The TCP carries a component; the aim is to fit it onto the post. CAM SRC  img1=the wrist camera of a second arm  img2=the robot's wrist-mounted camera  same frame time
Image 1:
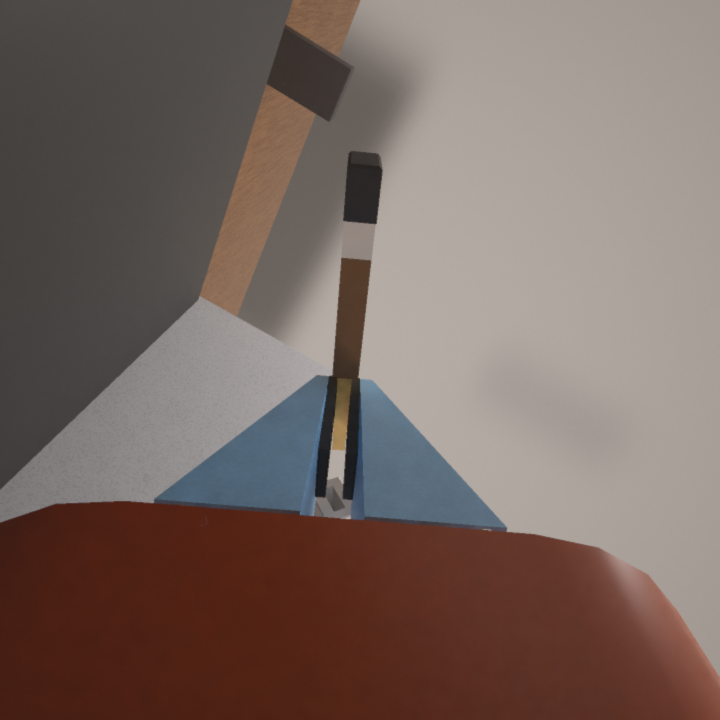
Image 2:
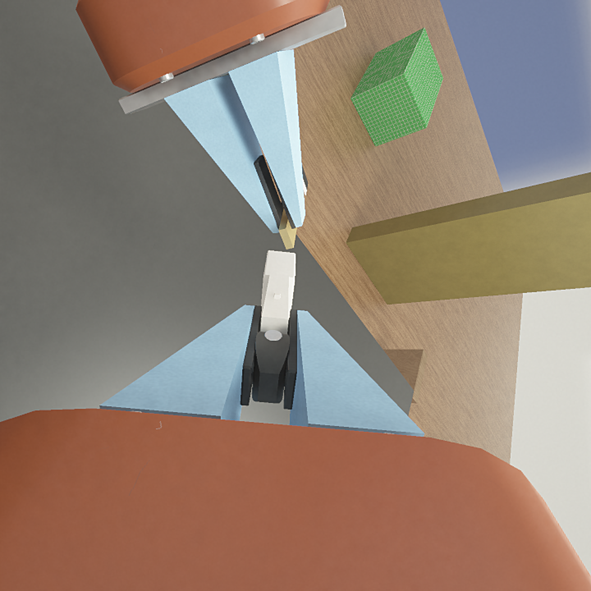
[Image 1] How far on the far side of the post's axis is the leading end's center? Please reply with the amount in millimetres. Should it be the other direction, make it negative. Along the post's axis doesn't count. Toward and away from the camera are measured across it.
-0.1
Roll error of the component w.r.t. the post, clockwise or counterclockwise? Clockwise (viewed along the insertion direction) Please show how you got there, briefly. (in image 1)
Across its leading end, its midline runs from (316, 503) to (349, 493)
Matched to the post, that would run from (315, 498) to (351, 498)
So it's rolled about 25° clockwise
=> Clockwise
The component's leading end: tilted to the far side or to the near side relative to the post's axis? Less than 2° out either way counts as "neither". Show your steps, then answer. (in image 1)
Leading end at (333, 498)
10 mm back along its center line: (334, 523)
If it were straight, that would be at (331, 520)
The difference has a component of 2.4 px to the near side
At about 2.67 px/mm, that's 2.4 / 2.67 = 0.9 mm
Its back end leans asin(0.9 / 10) = 5° that way, so its leading end points to the far side
=> Far side
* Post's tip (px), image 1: (339, 437)
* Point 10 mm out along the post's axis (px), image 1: (336, 464)
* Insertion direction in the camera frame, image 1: [0.09, -0.84, -0.54]
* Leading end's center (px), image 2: (279, 271)
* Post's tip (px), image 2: (286, 239)
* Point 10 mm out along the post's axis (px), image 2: (283, 251)
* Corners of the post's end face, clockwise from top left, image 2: (278, 230), (286, 228), (293, 247), (286, 249)
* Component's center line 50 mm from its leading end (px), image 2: (271, 356)
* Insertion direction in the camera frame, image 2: [0.09, -0.62, 0.78]
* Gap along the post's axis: 24.0 mm
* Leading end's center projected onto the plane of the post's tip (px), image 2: (286, 239)
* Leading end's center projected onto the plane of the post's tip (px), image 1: (339, 437)
